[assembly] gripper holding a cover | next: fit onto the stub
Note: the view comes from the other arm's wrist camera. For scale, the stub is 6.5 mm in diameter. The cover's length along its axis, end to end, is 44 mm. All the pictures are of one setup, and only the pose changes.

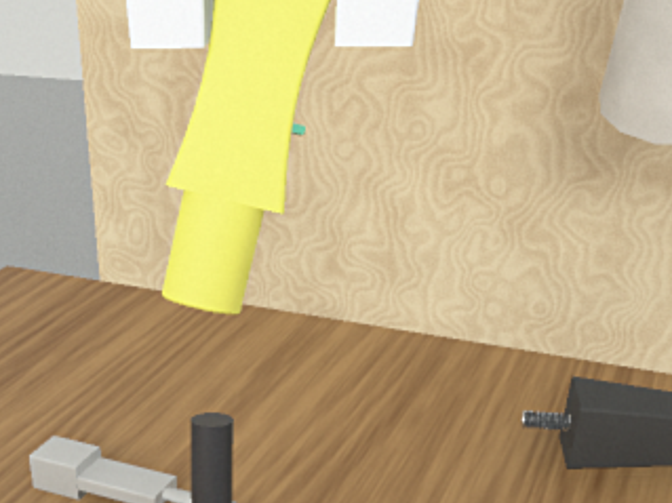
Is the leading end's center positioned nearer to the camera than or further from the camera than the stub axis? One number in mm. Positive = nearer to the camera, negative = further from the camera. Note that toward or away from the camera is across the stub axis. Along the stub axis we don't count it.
+2.7
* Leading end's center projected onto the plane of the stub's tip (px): (201, 425)

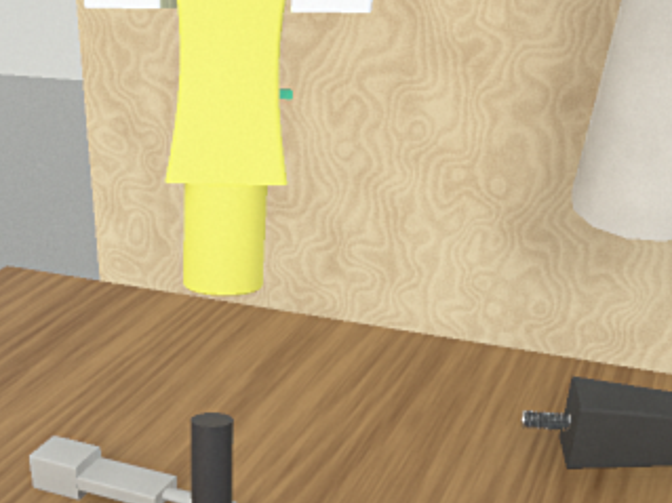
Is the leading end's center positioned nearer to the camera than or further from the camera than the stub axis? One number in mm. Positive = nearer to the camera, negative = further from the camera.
-0.5
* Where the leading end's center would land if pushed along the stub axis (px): (222, 418)

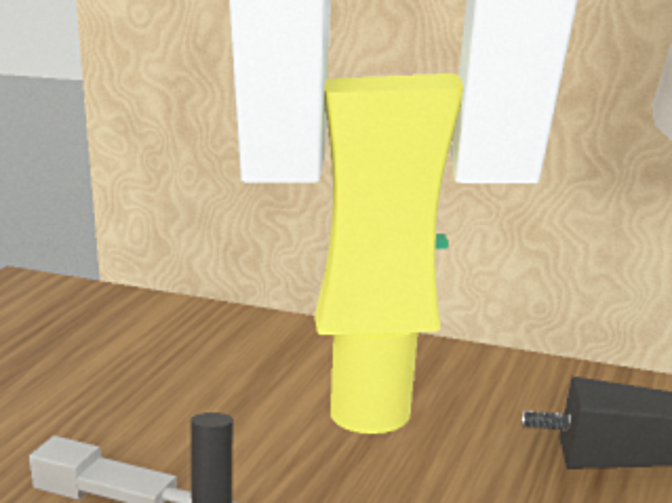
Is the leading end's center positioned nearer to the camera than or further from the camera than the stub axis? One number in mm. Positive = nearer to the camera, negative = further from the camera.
+4.3
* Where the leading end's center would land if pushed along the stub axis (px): (368, 433)

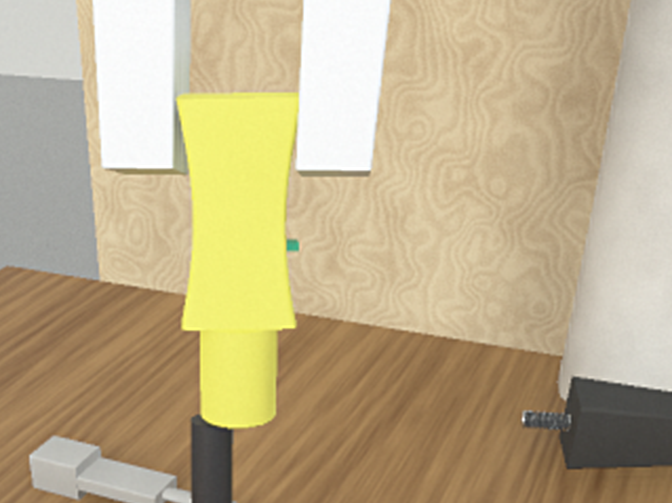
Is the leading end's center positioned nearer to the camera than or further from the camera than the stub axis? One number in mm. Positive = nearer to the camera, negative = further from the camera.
-1.0
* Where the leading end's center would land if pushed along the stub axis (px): (238, 417)

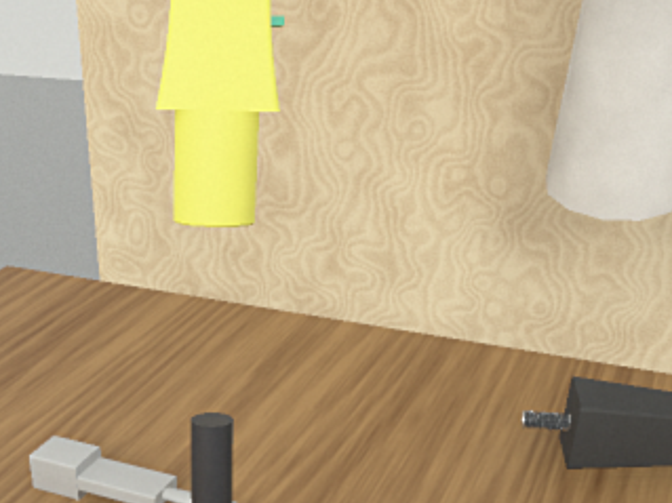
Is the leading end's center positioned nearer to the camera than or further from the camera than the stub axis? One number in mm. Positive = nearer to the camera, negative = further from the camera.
-1.2
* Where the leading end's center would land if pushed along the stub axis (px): (213, 416)
